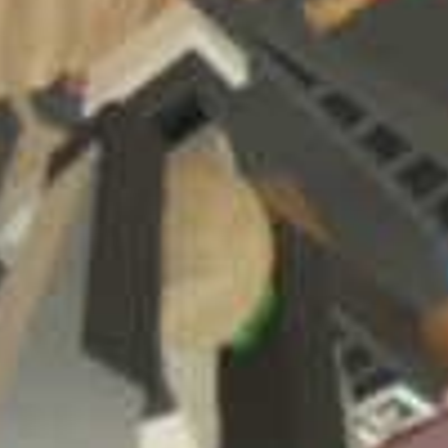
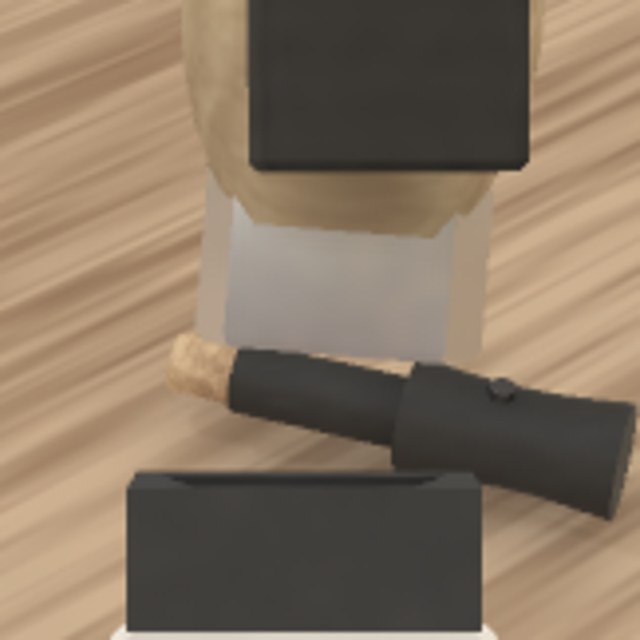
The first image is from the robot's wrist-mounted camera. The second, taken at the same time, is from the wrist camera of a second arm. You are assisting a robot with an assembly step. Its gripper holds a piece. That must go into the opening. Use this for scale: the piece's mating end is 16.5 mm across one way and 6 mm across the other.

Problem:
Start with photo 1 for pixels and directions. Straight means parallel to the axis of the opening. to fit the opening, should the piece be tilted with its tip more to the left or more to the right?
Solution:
right
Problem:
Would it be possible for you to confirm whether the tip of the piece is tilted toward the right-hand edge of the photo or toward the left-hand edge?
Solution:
It is tilted toward the left-hand edge.
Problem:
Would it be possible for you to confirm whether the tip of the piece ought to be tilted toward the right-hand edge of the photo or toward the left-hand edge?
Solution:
It ought to be tilted toward the right-hand edge.
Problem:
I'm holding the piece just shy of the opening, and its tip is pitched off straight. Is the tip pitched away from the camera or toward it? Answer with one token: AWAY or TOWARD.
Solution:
AWAY
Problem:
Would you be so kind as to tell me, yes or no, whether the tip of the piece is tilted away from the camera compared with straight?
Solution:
Yes
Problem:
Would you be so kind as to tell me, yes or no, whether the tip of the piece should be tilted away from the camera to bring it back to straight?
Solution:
No
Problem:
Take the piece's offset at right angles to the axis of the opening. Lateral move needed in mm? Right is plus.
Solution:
-2.8 mm
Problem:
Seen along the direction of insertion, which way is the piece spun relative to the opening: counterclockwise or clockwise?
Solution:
It's spun clockwise.
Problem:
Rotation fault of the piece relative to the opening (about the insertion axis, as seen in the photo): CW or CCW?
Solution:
CW
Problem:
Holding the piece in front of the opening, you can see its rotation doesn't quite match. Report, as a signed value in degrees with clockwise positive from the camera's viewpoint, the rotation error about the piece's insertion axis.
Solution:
+3 degrees
